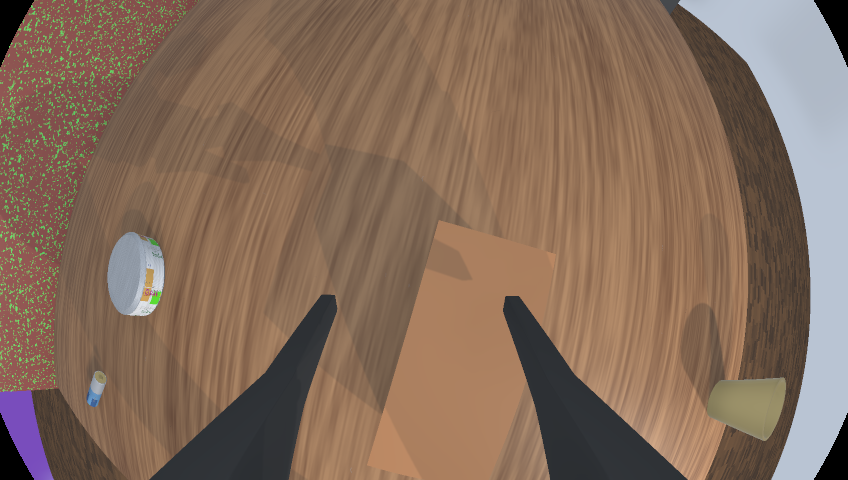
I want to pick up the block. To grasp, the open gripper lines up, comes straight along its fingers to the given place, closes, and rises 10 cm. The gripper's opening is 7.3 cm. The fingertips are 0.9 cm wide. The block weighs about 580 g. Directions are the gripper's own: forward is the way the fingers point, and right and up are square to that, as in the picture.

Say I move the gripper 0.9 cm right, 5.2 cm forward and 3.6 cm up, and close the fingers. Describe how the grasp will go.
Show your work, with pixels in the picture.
Open fingertips: [370, 192] and [501, 194]
Their height above the table: 6.6 cm
Way in: clear.
Between the pads: nothing. They close 0.6 cm to the side of it.
Answer: The fingers miss it, and close on air.

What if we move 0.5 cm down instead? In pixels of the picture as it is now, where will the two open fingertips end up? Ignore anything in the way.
[337, 309] and [502, 310]

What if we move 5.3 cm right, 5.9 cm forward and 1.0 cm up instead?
[448, 234] and [559, 235]

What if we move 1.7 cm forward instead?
[345, 281] and [495, 283]

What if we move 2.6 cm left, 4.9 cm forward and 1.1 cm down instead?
[318, 270] and [437, 272]

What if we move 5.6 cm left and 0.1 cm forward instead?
[233, 293] and [374, 302]

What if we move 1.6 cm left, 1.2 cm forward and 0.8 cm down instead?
[314, 299] and [463, 302]

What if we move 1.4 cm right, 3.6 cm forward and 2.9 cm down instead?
[381, 309] and [503, 308]

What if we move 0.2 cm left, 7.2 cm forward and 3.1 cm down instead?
[365, 280] and [469, 281]
